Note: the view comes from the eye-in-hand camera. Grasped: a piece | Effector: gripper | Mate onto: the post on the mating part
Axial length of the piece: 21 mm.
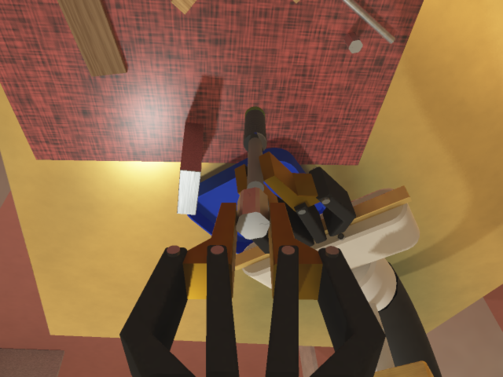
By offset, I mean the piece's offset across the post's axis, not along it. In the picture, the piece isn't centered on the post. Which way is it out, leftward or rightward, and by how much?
Leftward, 1.3 mm
